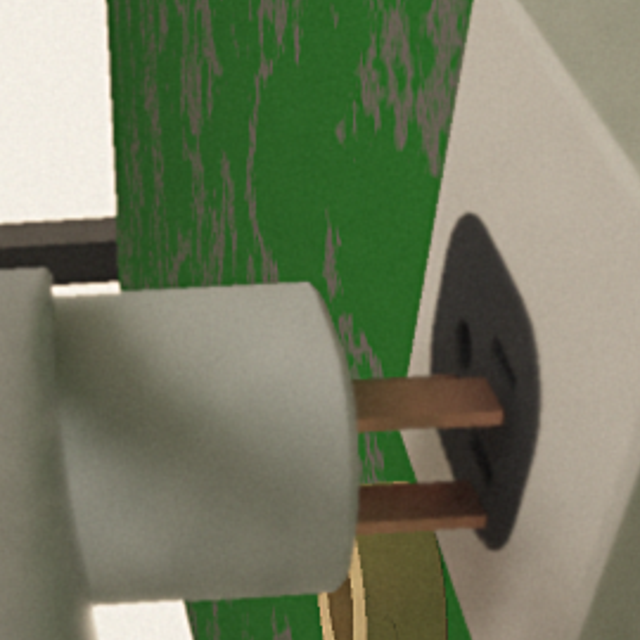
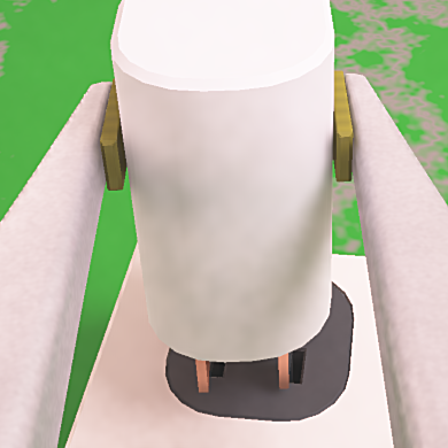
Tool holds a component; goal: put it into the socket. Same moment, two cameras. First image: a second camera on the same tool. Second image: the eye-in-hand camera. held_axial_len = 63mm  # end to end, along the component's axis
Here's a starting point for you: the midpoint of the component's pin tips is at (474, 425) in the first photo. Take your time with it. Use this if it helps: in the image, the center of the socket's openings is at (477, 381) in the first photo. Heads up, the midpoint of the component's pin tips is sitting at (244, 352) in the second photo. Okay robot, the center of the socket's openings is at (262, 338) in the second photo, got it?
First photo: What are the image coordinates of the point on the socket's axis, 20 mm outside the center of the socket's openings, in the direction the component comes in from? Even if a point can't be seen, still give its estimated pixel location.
(290, 393)
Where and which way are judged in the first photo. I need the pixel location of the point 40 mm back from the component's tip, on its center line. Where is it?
(92, 446)
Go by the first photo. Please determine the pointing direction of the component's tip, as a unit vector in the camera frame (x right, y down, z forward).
[1.00, -0.06, 0.02]
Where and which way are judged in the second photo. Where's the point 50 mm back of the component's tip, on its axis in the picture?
(228, 99)
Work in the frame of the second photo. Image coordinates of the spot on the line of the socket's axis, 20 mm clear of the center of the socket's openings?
(258, 252)
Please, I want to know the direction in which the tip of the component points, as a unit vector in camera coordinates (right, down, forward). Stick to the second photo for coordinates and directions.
[0.01, 0.82, 0.57]
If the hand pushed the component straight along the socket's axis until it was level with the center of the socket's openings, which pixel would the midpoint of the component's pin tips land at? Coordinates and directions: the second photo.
(244, 356)
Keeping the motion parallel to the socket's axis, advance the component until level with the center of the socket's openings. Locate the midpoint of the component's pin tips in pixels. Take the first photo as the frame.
(485, 424)
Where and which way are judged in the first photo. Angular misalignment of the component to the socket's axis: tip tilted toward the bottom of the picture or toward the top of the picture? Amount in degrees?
Down, 1 degree
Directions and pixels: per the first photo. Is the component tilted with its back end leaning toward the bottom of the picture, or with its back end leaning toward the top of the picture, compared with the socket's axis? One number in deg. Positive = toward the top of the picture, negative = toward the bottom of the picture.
1
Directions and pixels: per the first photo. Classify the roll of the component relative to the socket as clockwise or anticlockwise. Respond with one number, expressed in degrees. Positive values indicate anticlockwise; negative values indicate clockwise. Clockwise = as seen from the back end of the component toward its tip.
9
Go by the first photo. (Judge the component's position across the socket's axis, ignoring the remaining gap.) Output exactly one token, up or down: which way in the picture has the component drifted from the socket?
down
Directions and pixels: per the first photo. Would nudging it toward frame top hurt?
No
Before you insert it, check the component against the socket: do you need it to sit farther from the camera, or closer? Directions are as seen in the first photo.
Farther
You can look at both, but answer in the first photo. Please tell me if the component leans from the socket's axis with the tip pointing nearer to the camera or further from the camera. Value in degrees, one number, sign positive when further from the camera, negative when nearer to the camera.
-1
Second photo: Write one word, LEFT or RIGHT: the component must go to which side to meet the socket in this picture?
RIGHT
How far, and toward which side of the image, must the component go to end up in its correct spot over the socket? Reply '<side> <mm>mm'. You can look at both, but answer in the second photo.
right 3mm
